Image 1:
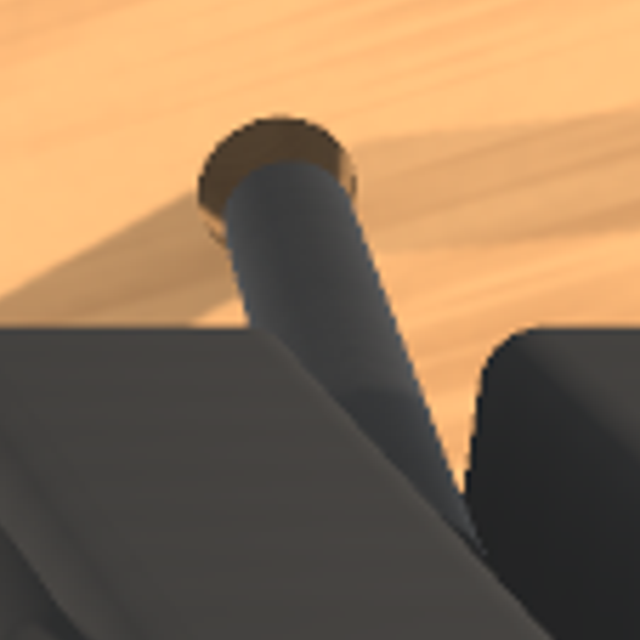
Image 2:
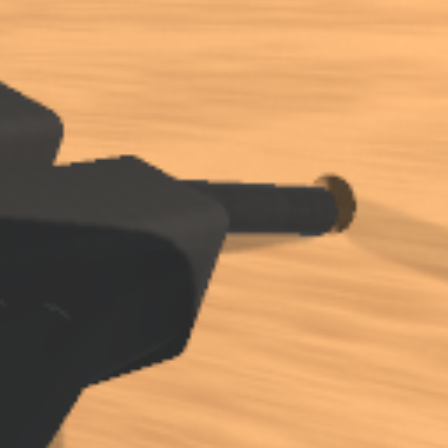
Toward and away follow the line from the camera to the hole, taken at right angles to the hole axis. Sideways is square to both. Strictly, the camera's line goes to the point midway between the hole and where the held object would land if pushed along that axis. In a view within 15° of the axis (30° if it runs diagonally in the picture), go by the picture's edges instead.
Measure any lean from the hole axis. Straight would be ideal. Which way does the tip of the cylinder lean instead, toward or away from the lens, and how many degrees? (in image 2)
Toward the lens, 3°
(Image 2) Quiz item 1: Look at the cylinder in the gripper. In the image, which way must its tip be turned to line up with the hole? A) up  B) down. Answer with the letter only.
A
